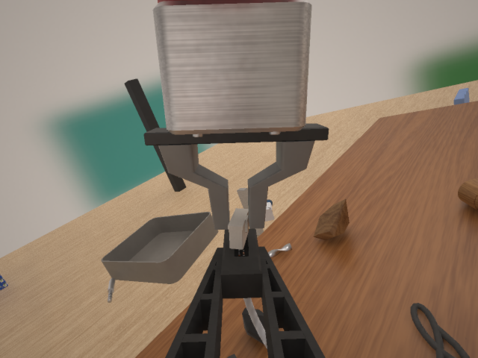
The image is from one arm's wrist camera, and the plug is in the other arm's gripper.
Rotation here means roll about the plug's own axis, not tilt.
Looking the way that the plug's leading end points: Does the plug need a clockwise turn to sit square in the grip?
no

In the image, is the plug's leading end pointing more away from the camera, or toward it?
away
